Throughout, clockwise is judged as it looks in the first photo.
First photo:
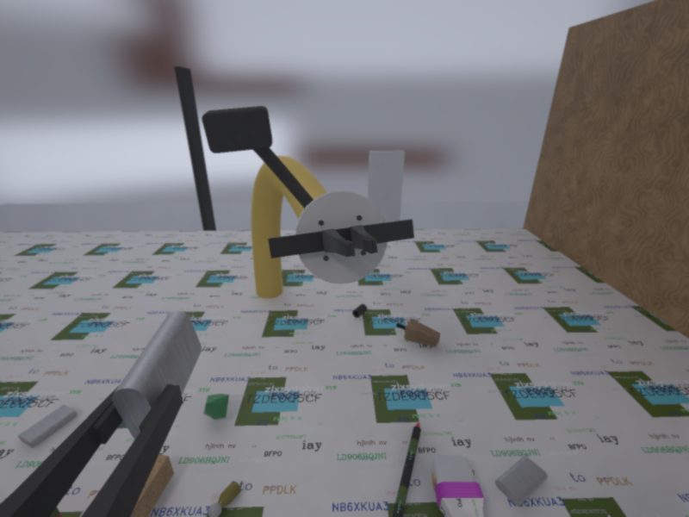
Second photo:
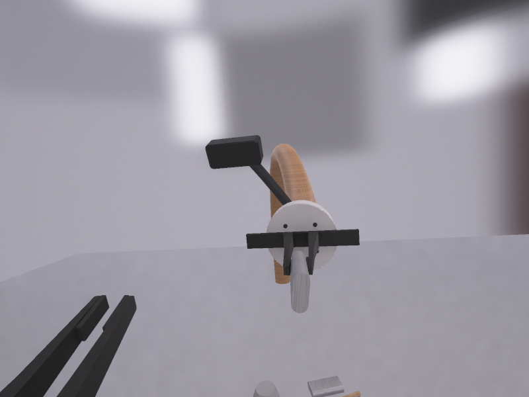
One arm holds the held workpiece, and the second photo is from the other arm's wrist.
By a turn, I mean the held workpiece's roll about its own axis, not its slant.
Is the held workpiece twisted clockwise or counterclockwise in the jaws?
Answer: Counterclockwise

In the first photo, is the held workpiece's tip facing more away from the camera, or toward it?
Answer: Away

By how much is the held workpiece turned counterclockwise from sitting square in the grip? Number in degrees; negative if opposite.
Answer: 8

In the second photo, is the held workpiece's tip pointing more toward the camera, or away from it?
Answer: Toward
